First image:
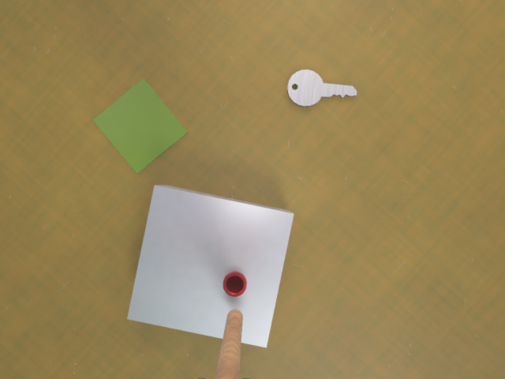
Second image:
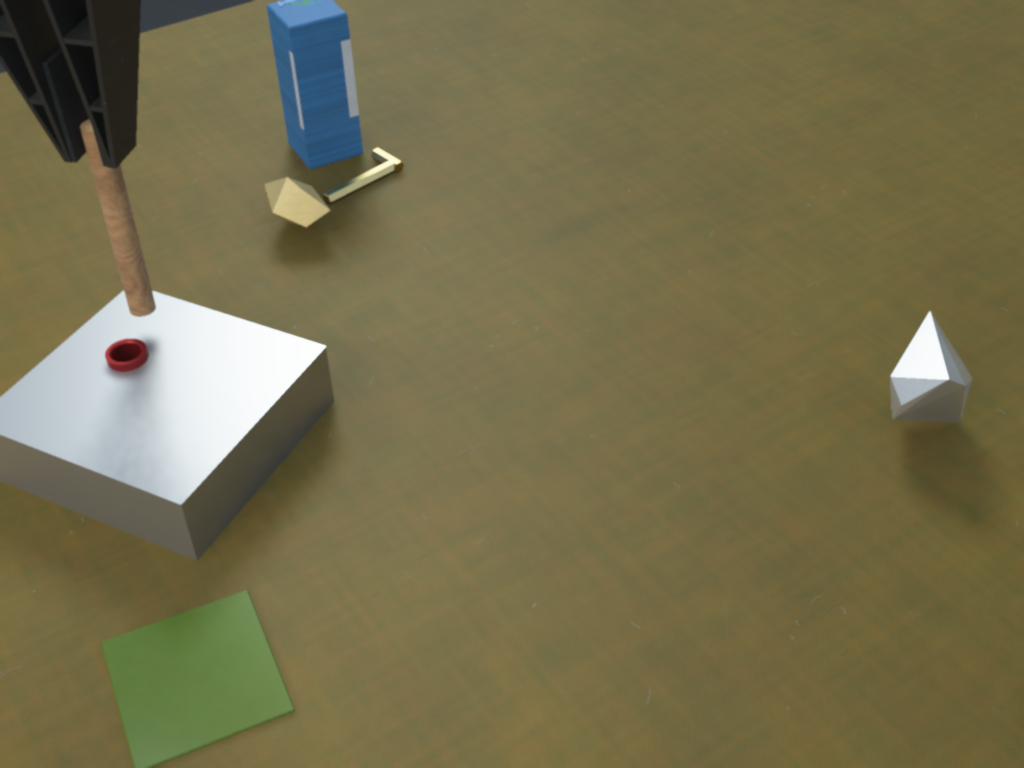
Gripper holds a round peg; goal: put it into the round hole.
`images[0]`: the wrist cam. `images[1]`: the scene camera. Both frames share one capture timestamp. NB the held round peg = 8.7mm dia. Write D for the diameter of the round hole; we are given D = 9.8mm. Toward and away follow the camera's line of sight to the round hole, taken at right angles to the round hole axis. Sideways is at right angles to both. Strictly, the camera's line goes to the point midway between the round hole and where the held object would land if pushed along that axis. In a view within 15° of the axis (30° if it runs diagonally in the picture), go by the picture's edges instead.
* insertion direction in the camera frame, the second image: [0.02, 0.74, 0.67]
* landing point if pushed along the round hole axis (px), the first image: (235, 312)

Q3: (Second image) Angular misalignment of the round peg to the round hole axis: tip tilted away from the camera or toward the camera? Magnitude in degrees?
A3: toward, 1°

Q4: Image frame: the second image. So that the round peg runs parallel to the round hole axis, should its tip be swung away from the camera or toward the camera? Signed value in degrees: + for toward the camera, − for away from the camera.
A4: -1

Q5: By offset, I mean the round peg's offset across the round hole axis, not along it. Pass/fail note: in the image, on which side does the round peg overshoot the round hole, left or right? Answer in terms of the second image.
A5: Right

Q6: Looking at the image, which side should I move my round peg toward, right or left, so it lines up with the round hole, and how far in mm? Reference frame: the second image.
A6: Left, 9.0 mm
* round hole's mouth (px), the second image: (125, 351)

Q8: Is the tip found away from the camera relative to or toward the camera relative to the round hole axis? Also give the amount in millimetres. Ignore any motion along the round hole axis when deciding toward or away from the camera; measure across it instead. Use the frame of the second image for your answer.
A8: away, 12.9 mm

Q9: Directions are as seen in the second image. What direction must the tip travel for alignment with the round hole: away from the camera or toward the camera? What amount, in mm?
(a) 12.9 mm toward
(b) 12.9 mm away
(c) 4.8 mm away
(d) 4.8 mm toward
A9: a
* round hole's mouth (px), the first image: (234, 284)
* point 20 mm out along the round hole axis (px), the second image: (111, 303)
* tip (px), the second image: (142, 308)
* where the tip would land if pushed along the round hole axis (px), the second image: (146, 321)
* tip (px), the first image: (235, 317)

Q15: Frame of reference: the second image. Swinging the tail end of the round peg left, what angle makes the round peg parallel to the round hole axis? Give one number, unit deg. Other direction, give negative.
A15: 1
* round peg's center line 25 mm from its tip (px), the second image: (126, 246)
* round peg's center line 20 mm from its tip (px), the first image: (232, 337)
